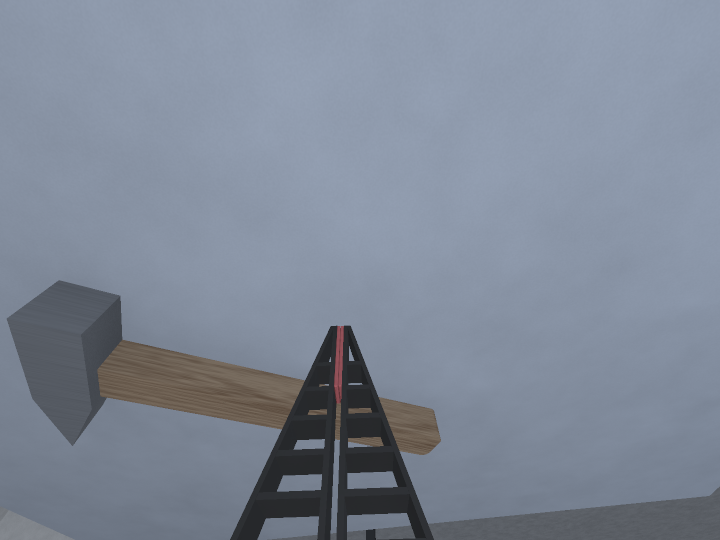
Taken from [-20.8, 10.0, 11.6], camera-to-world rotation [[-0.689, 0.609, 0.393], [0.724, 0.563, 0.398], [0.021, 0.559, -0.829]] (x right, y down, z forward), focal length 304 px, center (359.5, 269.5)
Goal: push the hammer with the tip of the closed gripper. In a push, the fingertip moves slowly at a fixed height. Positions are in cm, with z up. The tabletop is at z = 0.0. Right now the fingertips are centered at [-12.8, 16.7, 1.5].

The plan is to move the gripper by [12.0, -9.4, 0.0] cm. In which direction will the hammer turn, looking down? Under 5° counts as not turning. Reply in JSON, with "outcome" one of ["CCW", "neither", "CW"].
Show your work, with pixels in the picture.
The push goes from [341, 334] to [39, 370].
In the picture, it goes mostly left.
The center of mass is at [106, 368]. Projected to the push's height, it's at [102, 373].
The push's line passes above the center of mass.
Pushing left, above the center of mass, turns it counterclockwise.
Answer: {"outcome": "CCW"}
